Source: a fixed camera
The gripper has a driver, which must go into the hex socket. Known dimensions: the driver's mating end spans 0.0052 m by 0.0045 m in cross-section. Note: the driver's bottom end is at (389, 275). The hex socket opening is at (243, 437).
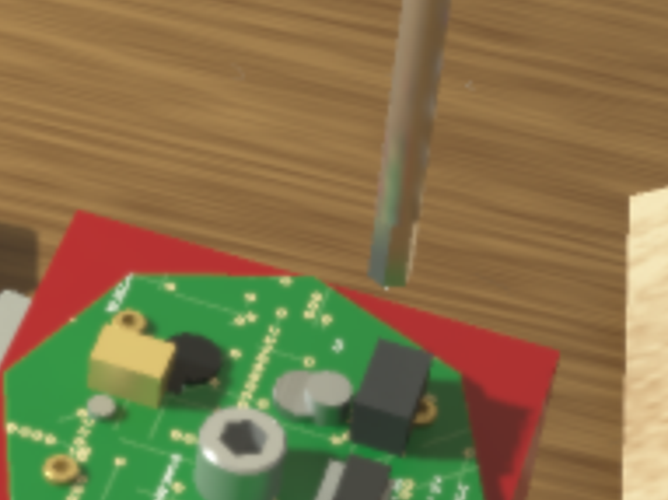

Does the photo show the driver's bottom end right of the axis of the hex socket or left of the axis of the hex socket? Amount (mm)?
right, 13.5 mm
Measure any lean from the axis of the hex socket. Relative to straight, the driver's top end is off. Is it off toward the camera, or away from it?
away
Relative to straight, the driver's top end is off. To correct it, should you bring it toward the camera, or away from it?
toward
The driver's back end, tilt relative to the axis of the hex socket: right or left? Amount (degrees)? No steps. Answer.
left, 1.5°
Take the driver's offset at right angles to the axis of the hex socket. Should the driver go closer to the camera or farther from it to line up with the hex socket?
Closer
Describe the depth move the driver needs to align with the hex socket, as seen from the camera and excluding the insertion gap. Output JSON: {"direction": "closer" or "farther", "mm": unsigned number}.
{"direction": "closer", "mm": 21.6}
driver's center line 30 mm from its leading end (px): (416, 75)
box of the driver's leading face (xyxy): [368, 262, 410, 289]
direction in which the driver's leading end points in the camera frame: [-0.01, 0.79, 0.61]
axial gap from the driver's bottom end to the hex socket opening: 7.7 mm
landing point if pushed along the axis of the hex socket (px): (381, 321)
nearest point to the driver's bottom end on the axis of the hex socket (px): (249, 392)
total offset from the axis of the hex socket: 25.5 mm
